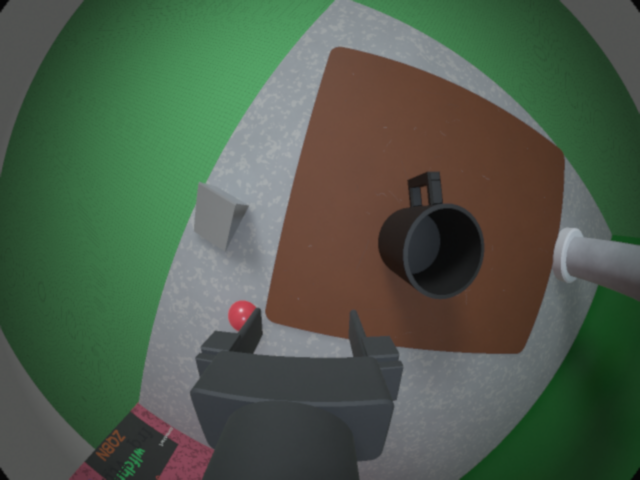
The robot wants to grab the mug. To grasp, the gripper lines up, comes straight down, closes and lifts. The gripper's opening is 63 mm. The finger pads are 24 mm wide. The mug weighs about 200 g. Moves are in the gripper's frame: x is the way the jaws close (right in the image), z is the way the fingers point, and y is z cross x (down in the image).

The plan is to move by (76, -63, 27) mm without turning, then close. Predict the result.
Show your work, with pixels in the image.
Open fingertips: (363, 234) and (435, 236)
Their height above the table: 66 mm
Way in: clear.
The fingers overlap it by 18 mm from their tips.
Width at the pads: 10 mm
Once gripped, the pads press on it about 10° from head-on.
Weight: about 200 g
Center of mass: (423, 239), 34 mm horizontally from the middle of where it's gripped
The pads can hold that.
Answer: It's held firmly, and lifts cleanly.

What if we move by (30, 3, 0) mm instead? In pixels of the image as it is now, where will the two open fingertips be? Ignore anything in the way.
(302, 328) and (387, 326)

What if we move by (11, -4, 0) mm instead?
(276, 318) and (363, 318)
